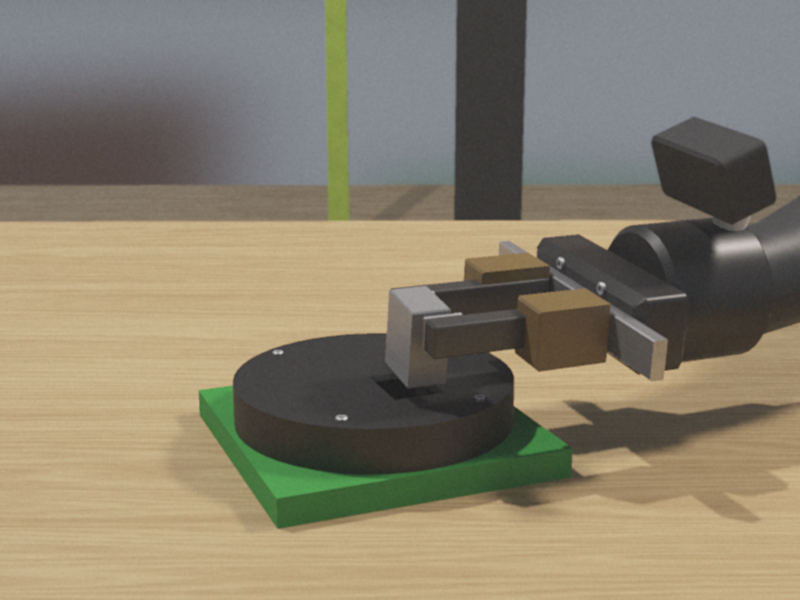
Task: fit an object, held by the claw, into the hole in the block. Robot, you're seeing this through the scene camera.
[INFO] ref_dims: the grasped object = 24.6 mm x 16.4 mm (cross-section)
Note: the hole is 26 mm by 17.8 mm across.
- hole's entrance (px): (405, 384)
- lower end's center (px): (414, 373)
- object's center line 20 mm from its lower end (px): (417, 328)
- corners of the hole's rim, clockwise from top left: (374, 377), (413, 372), (438, 391), (397, 397)
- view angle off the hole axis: 70°
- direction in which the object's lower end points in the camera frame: [-0.05, 0.92, 0.39]
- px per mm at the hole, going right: 2.4
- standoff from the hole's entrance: 8.6 mm
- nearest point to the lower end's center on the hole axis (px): (405, 364)
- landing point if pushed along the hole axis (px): (414, 393)
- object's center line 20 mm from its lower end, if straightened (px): (415, 326)

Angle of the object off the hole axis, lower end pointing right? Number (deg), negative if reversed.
-3

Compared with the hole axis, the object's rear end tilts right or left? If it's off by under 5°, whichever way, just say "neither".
neither

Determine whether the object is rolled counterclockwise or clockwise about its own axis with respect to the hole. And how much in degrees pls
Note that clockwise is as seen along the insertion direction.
0°

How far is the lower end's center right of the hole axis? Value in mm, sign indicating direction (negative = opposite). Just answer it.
3.7

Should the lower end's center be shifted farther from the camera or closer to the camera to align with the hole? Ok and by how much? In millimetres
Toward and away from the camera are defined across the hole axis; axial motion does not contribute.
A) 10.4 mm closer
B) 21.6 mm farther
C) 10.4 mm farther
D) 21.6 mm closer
C

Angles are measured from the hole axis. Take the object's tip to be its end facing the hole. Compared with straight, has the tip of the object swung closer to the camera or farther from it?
farther

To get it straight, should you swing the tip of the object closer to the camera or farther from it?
closer

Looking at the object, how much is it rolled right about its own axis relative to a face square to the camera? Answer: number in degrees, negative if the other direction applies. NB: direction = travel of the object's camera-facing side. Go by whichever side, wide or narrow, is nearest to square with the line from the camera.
24
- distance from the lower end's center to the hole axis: 11.1 mm
